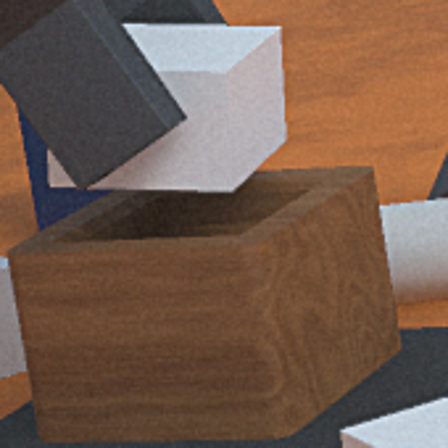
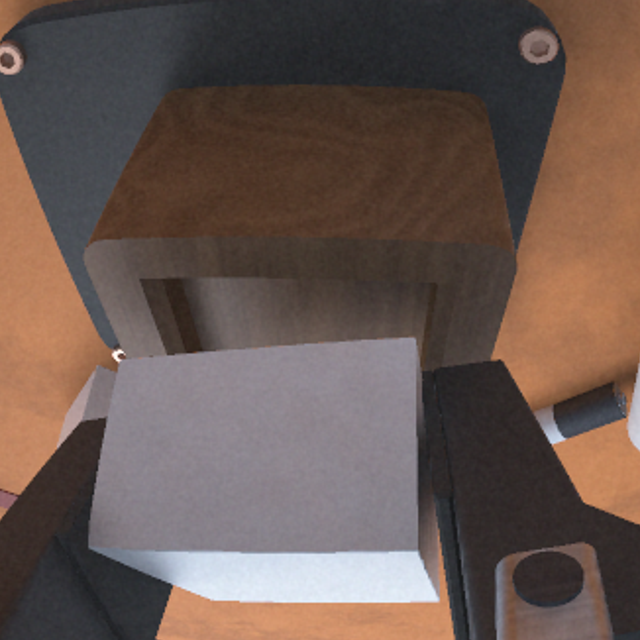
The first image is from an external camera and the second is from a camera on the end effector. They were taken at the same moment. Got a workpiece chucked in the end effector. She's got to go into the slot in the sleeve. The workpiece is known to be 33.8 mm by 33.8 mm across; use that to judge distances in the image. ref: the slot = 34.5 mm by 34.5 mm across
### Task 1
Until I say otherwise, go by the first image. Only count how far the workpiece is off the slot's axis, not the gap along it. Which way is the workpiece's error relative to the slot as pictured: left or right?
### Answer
Left

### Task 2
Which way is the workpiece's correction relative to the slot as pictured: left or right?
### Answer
Right

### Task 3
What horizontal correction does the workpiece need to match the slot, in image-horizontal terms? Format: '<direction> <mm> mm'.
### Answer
right 2.8 mm

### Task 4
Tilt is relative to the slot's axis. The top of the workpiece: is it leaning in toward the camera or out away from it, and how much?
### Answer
In toward the camera, 3 degrees

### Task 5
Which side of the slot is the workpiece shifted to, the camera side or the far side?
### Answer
The far side, 1.7 mm.

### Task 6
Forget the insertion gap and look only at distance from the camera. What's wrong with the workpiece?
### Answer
Too far from the camera.

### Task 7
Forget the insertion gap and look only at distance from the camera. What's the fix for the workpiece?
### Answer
Move it toward the camera.

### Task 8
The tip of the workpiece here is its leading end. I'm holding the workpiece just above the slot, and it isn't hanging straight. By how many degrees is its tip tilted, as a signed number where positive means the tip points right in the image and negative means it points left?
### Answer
-6°

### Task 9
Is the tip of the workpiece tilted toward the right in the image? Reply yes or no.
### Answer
no

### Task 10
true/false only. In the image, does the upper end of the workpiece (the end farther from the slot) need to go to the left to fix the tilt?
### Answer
true
